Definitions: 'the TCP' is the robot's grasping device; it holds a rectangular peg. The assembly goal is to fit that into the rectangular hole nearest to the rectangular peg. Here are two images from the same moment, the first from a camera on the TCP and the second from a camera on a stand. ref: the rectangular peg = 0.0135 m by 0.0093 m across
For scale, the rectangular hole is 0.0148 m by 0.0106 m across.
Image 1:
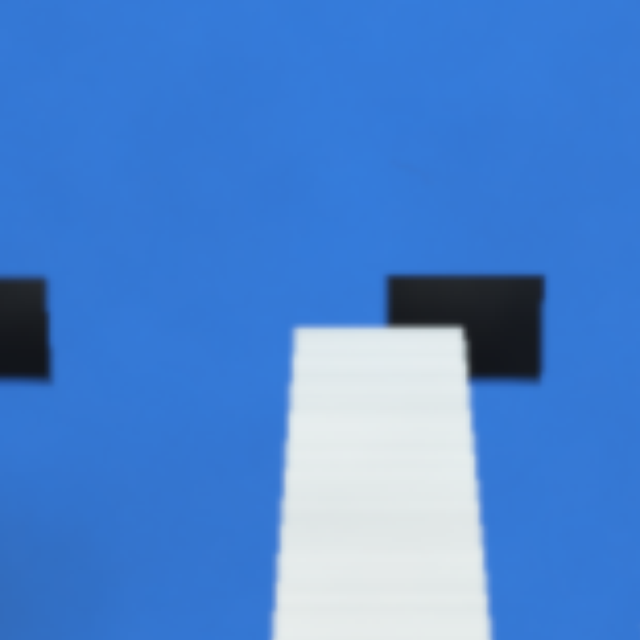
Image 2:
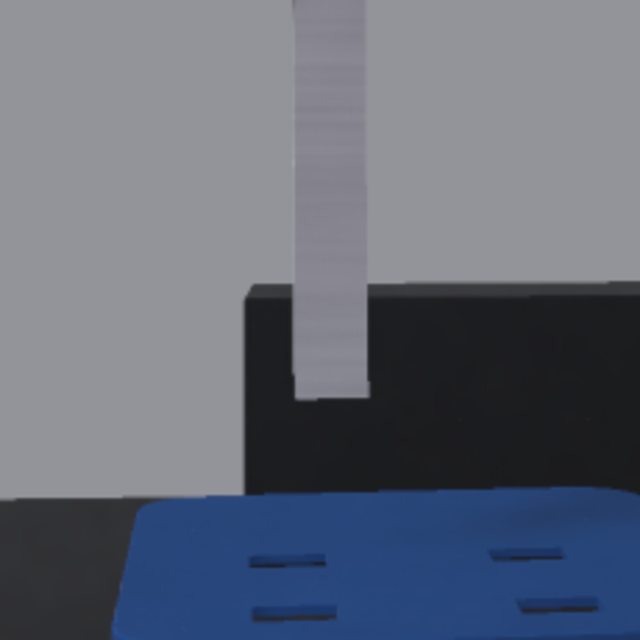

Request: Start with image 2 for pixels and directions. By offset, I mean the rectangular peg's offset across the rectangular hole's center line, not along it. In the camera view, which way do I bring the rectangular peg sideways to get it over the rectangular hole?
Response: To the left
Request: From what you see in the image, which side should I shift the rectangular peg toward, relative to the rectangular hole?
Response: The left
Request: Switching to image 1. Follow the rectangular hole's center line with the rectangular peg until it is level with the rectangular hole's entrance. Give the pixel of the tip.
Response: (379, 271)
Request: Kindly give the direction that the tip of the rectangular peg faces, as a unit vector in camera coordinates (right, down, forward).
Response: [0.00, -0.51, 0.86]
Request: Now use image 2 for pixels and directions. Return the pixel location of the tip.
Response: (330, 395)
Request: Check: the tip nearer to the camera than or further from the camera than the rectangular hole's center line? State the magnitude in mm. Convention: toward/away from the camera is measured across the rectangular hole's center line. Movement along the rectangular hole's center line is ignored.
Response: nearer, 5.4 mm
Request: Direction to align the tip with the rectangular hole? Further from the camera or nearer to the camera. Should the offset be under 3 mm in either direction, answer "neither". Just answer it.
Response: further
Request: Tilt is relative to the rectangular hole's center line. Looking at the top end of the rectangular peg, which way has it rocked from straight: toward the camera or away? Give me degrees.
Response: Away from the camera, 2°
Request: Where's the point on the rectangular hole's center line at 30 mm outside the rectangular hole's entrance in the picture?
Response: (287, 404)
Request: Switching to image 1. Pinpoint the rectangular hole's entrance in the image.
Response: (464, 331)
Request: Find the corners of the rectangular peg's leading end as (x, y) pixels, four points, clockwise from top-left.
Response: (296, 327), (462, 327), (460, 434), (298, 434)
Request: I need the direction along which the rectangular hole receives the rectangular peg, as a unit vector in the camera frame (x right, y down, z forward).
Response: [0.00, -0.48, 0.88]
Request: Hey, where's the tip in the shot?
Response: (379, 381)
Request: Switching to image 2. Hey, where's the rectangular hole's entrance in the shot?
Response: (288, 560)
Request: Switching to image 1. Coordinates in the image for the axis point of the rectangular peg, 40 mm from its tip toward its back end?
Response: (380, 583)
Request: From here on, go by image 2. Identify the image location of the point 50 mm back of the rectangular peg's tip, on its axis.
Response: (329, 130)
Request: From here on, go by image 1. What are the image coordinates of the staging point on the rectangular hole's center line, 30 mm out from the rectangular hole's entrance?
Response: (474, 438)
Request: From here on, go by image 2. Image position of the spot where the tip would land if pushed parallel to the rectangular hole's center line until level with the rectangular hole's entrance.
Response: (331, 566)
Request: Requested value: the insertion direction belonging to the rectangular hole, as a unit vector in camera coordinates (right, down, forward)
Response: [0.00, 1.00, 0.02]
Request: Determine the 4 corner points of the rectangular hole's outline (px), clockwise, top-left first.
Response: (249, 555), (325, 553), (328, 565), (249, 567)
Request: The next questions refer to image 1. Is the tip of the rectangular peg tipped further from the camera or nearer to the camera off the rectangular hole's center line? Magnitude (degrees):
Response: nearer, 2°
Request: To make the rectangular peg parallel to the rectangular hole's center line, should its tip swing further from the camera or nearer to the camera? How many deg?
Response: further, 2°
